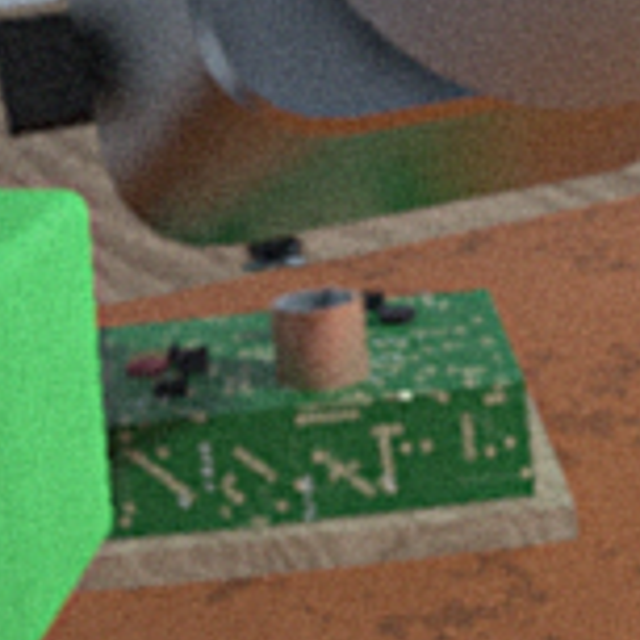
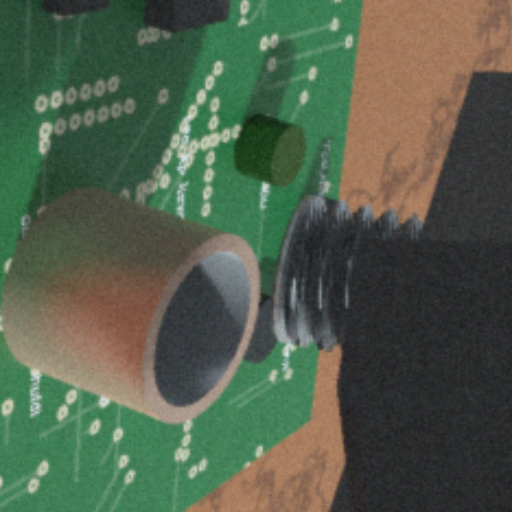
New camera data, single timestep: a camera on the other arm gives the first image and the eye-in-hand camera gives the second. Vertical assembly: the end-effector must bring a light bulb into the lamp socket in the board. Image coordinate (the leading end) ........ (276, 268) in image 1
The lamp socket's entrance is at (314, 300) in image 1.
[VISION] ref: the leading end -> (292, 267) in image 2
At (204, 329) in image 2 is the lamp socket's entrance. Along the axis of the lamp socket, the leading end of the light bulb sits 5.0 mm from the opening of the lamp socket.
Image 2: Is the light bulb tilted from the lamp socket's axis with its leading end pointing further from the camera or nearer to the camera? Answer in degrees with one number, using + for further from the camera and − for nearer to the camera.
-13

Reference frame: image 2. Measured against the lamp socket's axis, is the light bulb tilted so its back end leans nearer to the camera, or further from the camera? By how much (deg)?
13° further
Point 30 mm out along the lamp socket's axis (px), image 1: (294, 118)
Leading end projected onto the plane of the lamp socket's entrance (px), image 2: (238, 248)
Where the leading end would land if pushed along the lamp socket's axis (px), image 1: (280, 297)

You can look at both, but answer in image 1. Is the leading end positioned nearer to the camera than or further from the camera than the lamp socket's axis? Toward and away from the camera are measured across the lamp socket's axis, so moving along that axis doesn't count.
Further

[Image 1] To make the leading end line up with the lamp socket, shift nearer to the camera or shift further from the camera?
Nearer

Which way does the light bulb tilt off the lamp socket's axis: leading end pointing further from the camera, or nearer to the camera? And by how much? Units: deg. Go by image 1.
16° nearer

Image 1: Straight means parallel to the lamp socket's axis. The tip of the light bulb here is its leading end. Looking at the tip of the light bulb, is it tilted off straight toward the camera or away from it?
Toward
